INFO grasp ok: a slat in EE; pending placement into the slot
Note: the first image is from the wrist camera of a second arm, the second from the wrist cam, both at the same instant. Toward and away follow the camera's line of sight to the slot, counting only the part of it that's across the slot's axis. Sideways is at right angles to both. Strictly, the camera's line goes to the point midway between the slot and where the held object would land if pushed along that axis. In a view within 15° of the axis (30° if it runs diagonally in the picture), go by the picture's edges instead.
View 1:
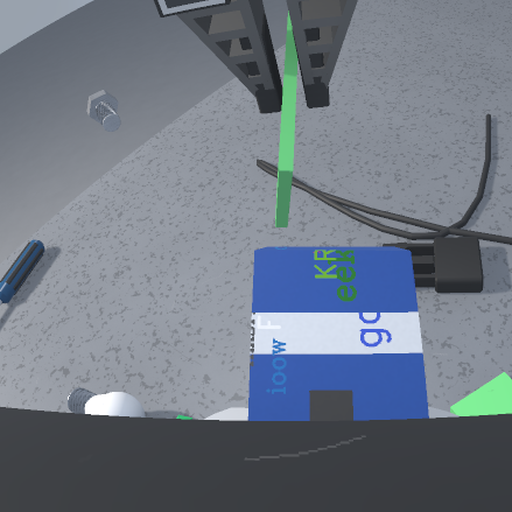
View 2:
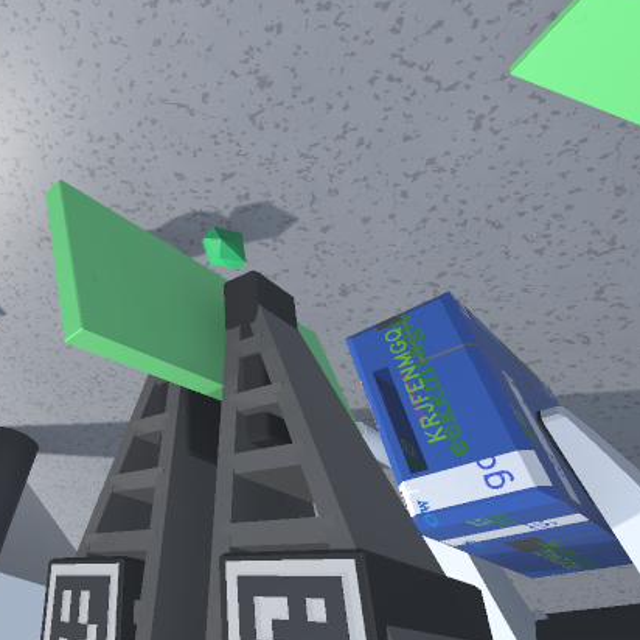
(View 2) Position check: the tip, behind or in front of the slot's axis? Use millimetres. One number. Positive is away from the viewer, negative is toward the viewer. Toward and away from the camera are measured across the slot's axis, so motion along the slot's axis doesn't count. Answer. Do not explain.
0.7

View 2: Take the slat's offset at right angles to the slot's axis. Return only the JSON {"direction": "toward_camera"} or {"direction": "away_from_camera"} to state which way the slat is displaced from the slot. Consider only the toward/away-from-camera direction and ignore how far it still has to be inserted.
{"direction": "away_from_camera"}

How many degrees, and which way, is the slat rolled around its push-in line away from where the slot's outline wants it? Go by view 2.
3.4° counterclockwise.

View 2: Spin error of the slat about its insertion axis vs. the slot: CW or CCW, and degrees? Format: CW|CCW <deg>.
CCW 3.4

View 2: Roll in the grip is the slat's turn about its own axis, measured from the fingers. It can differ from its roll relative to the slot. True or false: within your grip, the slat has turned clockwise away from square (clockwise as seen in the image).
False

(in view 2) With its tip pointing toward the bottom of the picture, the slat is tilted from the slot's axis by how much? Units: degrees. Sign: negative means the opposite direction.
-2.1

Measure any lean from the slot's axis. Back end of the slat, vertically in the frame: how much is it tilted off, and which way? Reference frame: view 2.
2.1°, down

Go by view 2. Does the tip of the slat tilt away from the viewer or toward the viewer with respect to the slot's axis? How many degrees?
5.8° away

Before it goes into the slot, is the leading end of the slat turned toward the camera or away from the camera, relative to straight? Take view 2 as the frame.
away

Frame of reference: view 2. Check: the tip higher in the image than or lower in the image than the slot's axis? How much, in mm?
2.1 mm lower

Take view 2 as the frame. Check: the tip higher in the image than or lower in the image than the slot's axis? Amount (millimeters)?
2.1 mm lower
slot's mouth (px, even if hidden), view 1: (291, 302)
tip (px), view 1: (283, 201)
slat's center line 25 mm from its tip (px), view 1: (287, 125)
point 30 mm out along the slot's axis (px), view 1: (291, 196)
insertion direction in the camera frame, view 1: [0.00, 0.88, -0.48]
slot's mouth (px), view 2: (398, 417)
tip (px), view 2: (332, 387)
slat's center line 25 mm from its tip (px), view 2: (272, 358)
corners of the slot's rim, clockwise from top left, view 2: (372, 372), (387, 366), (428, 469), (411, 474)
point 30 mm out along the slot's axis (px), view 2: (334, 378)
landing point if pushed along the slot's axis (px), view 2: (391, 422)
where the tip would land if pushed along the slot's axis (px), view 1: (281, 301)

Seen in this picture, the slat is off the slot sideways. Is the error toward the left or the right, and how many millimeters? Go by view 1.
Toward the left, 2.1 mm

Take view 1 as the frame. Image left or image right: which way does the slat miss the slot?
Image left

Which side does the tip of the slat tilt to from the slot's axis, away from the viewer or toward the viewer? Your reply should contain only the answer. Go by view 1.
away
